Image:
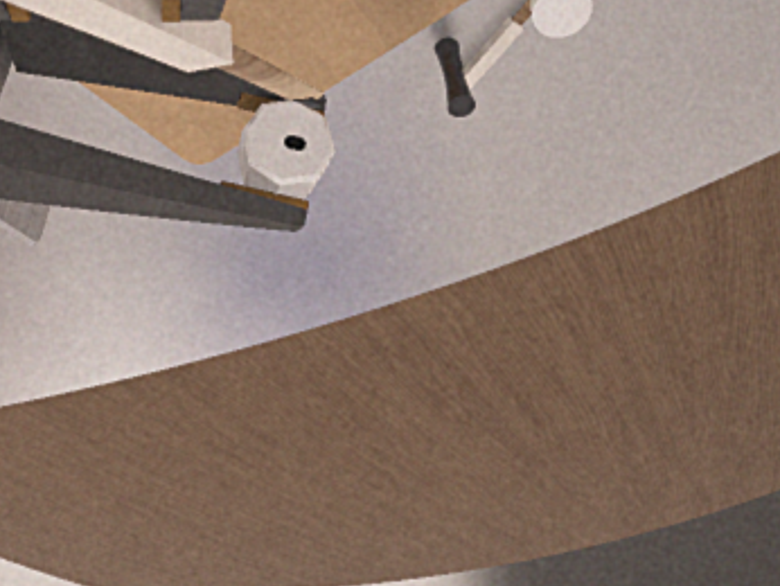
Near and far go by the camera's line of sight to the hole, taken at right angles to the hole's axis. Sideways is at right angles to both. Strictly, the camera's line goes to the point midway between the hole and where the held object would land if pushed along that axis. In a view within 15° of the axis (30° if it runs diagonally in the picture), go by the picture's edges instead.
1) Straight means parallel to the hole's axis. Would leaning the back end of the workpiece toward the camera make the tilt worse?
Yes
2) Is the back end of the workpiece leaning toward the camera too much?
Yes
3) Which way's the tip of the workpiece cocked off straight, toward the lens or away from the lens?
Away
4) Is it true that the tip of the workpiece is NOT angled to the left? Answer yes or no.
yes
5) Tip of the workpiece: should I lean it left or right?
Left.
